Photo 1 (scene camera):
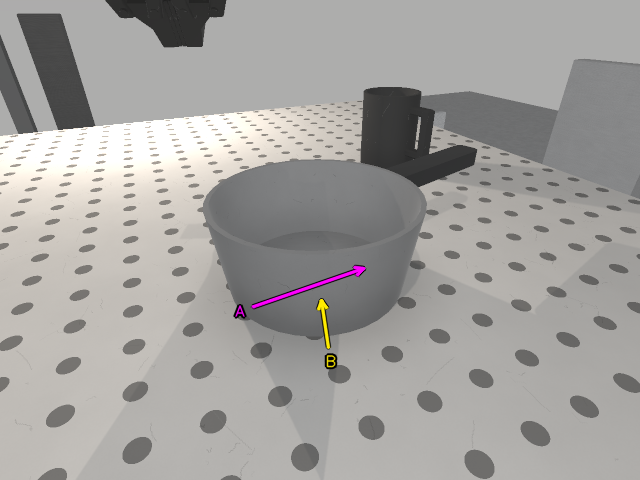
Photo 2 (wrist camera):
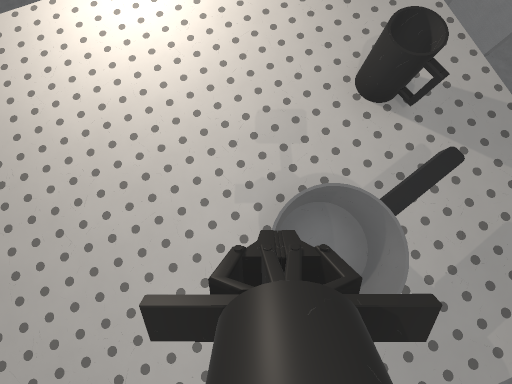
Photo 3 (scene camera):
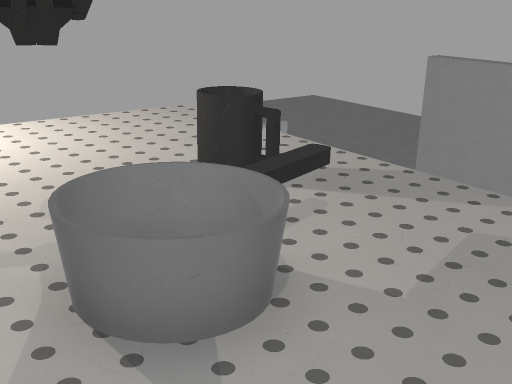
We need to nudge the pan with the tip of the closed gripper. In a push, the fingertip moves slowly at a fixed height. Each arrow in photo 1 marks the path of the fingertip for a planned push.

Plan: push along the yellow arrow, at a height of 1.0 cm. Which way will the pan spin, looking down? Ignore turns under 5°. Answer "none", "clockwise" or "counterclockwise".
none
